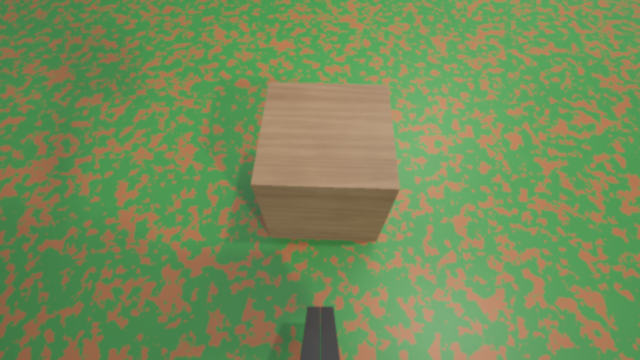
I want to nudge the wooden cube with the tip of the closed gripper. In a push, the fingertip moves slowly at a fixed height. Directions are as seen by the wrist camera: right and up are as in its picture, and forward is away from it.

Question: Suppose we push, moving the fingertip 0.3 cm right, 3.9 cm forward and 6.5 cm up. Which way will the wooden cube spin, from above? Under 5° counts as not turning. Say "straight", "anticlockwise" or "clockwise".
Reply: straight
